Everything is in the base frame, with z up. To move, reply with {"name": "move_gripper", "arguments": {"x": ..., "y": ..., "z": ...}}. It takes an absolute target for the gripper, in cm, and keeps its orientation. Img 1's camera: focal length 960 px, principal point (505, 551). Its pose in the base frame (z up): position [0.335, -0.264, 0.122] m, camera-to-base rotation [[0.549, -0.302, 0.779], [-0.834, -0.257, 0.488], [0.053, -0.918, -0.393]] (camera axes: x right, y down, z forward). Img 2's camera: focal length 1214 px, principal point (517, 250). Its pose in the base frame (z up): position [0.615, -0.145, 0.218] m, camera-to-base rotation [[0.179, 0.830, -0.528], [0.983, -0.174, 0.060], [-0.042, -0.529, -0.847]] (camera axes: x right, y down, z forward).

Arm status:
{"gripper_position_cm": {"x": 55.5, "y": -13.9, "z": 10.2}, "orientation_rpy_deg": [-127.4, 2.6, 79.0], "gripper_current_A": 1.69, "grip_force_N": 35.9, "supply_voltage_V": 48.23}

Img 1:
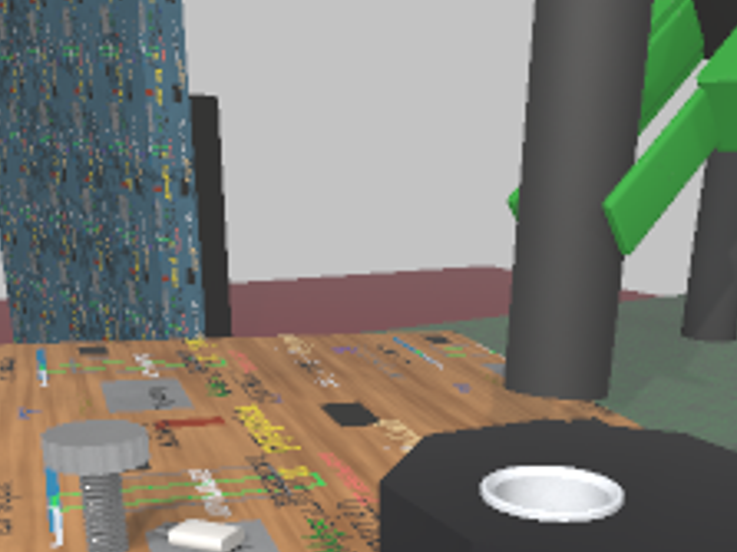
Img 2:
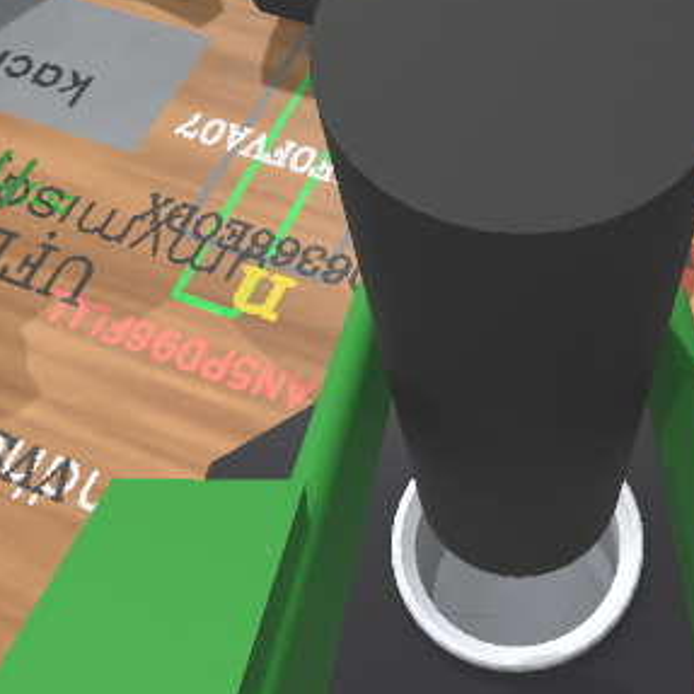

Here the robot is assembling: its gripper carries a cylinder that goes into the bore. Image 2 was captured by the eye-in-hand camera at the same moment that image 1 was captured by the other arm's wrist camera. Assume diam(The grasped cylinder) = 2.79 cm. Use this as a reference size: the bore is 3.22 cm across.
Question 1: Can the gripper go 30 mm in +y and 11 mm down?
{"name": "move_gripper", "arguments": {"x": 55.5, "y": -10.9, "z": 9.1}}
